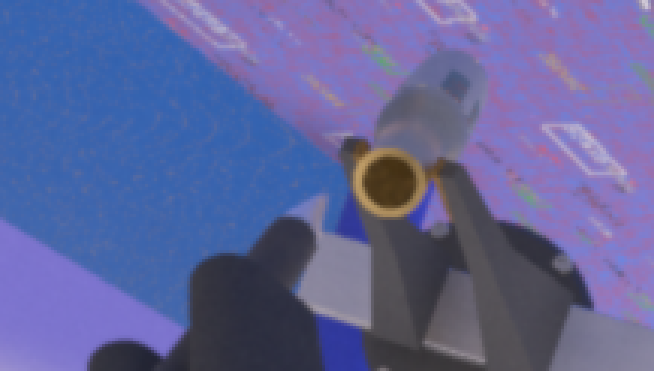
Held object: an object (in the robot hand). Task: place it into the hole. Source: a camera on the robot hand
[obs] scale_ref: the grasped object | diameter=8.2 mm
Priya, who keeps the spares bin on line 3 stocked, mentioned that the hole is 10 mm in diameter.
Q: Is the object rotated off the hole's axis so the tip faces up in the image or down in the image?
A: up
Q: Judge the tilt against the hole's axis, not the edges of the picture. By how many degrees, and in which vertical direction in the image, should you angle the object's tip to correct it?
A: 2.1° down
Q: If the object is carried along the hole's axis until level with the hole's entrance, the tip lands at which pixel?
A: (339, 177)
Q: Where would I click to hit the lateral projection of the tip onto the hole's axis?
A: (375, 204)
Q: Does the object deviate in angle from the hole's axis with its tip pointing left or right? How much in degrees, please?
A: 0.1° left
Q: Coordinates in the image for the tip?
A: (322, 198)
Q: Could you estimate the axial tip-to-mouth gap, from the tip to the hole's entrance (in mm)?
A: 15.6
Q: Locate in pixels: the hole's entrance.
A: (389, 182)
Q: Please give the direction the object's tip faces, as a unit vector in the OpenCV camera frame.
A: [0.29, -0.25, 0.92]
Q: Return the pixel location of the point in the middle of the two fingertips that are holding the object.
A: (201, 345)
